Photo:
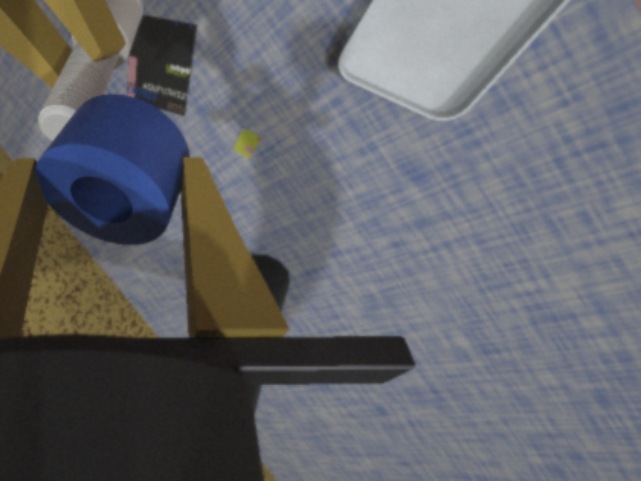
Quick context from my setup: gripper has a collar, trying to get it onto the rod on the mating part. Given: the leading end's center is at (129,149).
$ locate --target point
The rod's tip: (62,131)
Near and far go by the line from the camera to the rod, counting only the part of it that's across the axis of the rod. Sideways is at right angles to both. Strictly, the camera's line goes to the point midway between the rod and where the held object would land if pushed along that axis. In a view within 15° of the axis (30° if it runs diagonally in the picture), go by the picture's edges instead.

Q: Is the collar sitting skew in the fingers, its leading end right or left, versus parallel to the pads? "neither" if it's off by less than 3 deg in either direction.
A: right

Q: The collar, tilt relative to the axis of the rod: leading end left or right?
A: right

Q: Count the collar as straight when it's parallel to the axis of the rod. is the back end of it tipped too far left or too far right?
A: left

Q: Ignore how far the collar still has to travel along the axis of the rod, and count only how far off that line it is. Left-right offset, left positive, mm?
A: -20.9 mm

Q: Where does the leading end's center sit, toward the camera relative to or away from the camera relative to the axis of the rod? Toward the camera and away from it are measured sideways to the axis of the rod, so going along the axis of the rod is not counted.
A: toward

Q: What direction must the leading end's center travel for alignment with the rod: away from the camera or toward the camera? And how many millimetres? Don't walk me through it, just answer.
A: 8.4 mm away
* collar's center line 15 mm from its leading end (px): (110,183)
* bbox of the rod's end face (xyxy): [42, 114, 82, 146]
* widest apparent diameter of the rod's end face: 42 px
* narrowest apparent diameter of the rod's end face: 29 px
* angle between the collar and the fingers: 18 deg
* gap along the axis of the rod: 5.9 mm
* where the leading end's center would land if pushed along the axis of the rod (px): (132,136)
